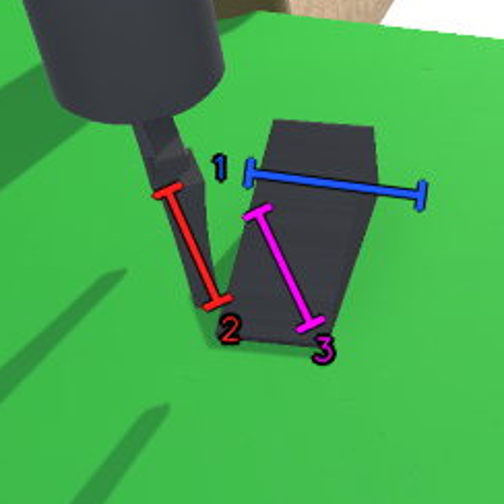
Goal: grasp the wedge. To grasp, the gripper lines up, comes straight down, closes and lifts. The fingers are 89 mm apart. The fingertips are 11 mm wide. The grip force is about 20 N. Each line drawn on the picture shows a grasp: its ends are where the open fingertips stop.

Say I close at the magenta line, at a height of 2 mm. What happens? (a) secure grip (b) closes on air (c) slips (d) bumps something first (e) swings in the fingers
d
